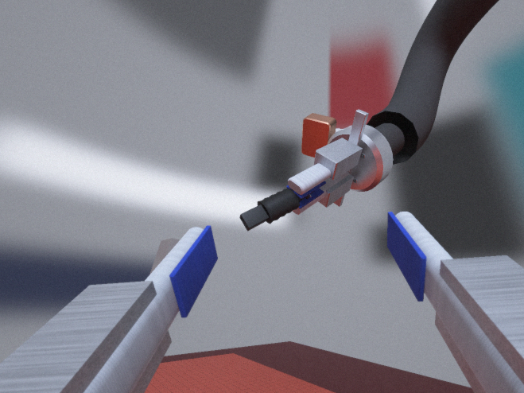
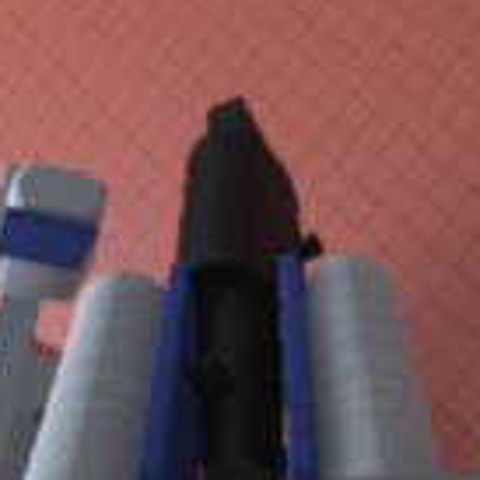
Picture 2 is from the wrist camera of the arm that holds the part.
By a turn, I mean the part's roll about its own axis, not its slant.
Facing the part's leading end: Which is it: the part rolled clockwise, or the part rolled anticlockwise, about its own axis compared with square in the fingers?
clockwise
